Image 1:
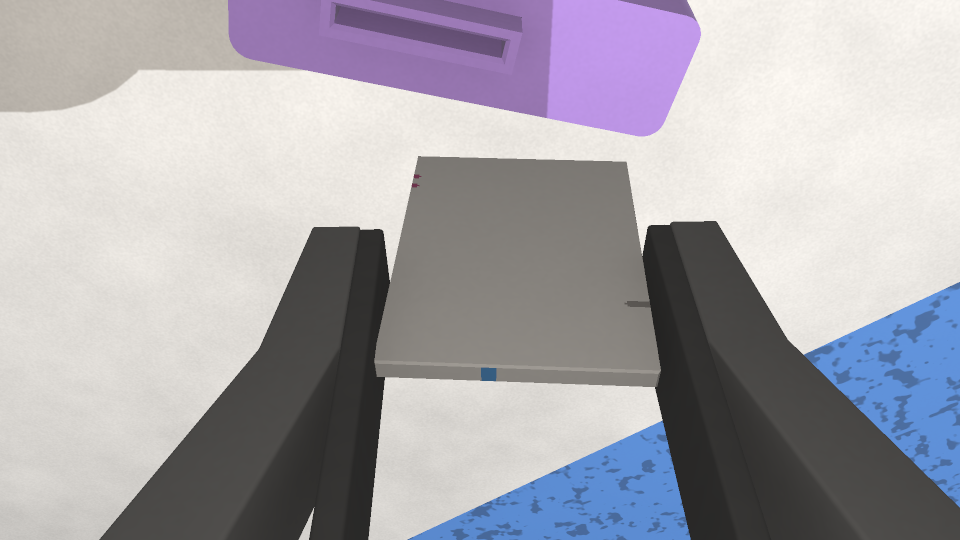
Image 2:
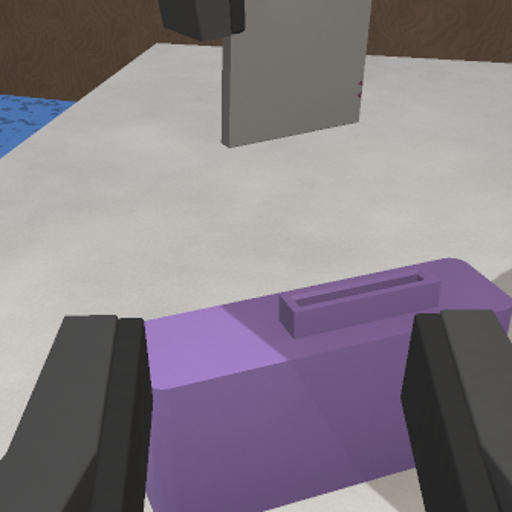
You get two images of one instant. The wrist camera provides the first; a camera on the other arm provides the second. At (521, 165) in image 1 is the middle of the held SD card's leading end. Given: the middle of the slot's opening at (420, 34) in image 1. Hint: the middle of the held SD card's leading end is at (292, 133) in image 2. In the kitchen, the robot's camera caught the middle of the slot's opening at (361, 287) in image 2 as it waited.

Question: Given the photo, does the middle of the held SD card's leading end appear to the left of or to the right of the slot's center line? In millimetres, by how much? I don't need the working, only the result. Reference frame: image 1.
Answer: 14.0 mm right

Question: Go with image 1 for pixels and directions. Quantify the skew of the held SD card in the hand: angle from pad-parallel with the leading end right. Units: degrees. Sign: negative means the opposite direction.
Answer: 4

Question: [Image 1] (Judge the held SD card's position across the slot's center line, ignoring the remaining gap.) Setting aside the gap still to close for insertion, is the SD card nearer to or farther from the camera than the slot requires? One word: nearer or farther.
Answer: farther

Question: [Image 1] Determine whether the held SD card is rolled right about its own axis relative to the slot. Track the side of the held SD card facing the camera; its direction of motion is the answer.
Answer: no

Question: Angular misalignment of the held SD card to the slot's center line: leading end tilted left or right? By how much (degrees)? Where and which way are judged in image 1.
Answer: 3 deg right

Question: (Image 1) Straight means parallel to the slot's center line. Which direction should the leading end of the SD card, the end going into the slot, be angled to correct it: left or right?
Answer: left
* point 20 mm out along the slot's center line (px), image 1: (408, 103)
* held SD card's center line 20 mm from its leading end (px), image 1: (518, 280)
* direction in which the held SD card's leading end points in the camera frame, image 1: [0.05, -0.66, 0.75]
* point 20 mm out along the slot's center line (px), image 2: (369, 180)
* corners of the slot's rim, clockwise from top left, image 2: (294, 297), (418, 271), (426, 277), (300, 304)
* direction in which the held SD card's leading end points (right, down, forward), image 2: [-0.03, 0.82, 0.57]
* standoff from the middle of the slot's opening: 30.0 mm
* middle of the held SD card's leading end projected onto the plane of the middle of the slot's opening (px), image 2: (289, 304)
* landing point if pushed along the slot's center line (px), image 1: (516, 49)

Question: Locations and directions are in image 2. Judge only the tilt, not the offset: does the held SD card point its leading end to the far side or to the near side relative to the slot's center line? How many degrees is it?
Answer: 1 deg to the near side
